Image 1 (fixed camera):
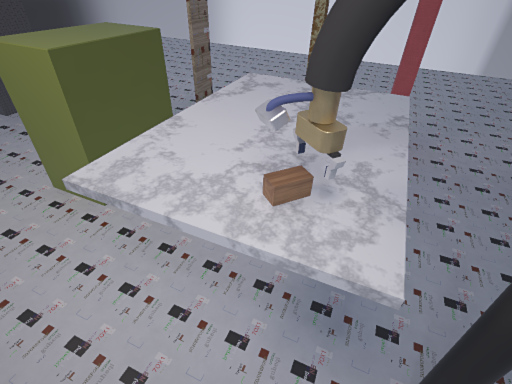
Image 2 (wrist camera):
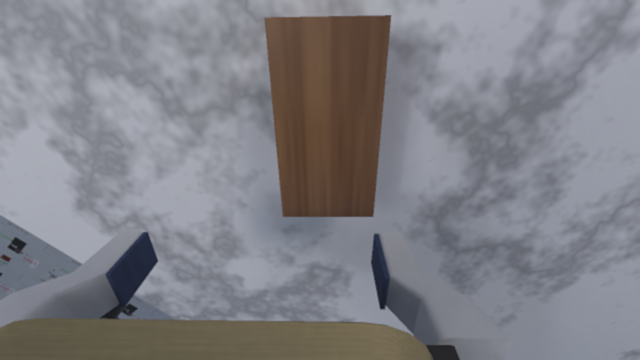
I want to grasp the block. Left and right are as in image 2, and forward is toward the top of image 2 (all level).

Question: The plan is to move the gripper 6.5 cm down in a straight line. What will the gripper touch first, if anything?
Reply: The block
